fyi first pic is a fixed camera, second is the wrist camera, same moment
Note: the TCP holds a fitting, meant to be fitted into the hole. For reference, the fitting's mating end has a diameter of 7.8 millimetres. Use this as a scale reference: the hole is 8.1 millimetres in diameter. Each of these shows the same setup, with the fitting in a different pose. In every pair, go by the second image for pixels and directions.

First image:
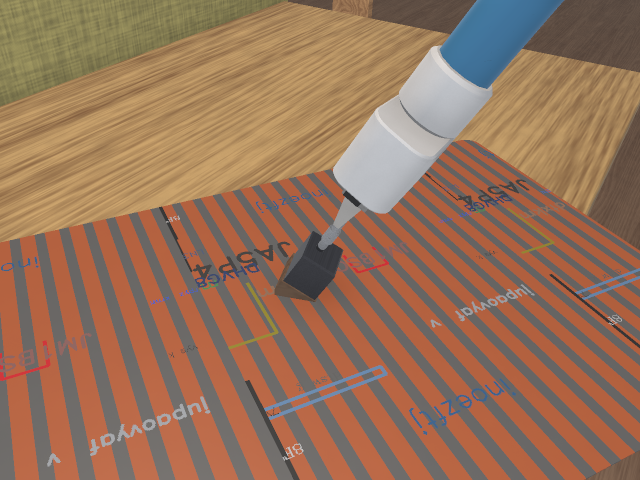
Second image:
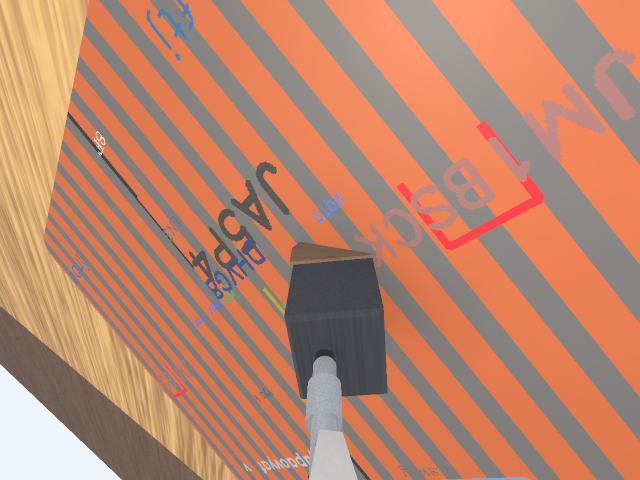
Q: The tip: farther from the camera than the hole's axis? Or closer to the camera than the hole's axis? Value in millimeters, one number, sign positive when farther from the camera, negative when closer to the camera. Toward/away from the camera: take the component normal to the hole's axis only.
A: 0.0

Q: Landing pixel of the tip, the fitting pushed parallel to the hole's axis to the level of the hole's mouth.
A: (324, 358)

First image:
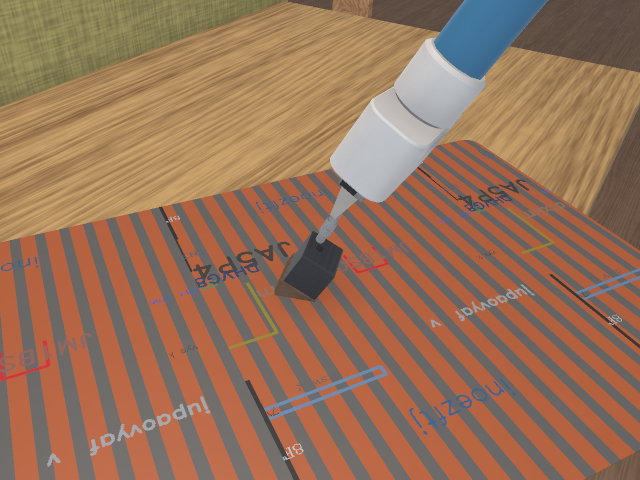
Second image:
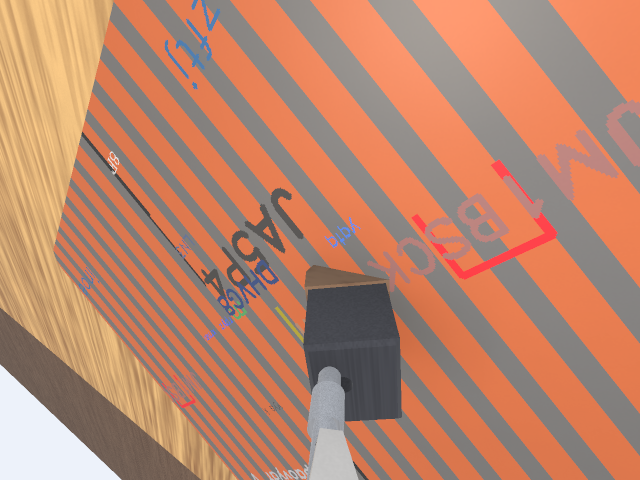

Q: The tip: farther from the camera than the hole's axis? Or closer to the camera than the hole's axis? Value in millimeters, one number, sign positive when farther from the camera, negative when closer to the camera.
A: -6.5

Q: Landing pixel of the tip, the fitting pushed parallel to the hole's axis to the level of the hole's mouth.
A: (330, 371)

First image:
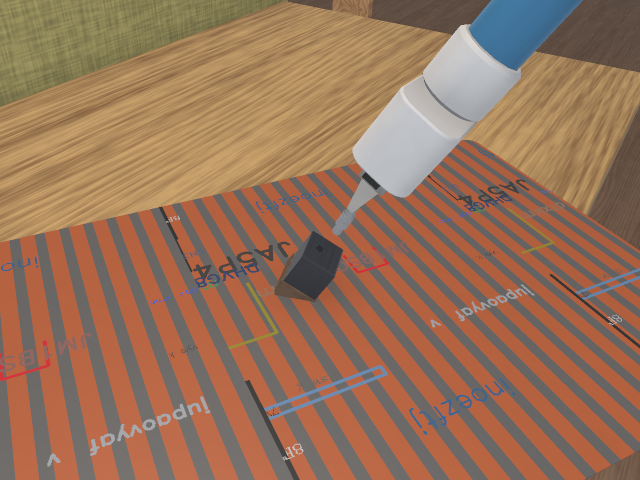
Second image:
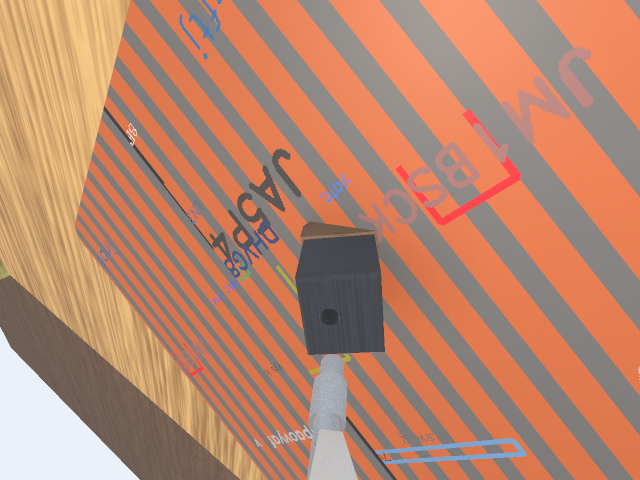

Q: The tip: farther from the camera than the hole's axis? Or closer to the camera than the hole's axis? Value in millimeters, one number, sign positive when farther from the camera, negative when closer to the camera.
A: +0.2

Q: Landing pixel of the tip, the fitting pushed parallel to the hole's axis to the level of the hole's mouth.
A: (334, 317)
